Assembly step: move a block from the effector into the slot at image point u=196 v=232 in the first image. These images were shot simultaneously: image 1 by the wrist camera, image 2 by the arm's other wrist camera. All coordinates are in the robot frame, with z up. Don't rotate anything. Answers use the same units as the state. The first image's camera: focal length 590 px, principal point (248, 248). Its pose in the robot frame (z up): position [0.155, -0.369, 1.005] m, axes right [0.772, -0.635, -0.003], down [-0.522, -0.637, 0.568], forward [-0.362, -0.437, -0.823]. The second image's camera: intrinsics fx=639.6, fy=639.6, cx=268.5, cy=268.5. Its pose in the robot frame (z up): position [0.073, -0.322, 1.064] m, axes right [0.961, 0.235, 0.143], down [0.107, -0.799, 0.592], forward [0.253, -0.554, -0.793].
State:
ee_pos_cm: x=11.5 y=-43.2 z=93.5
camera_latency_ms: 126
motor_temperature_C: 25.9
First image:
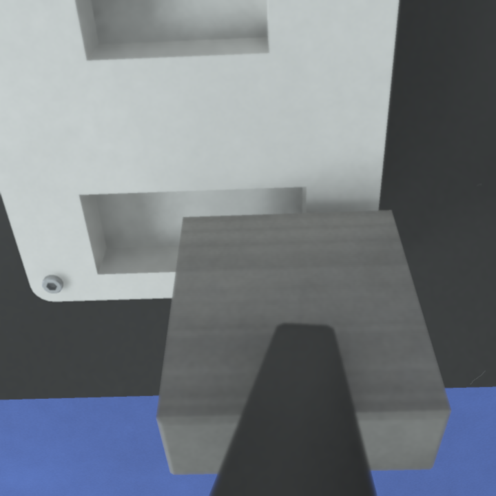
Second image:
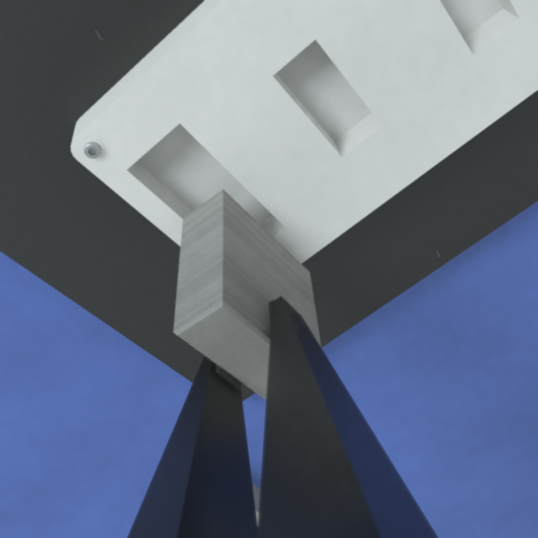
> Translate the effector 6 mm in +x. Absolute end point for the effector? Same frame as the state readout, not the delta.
x=12.1 y=-43.2 z=93.5
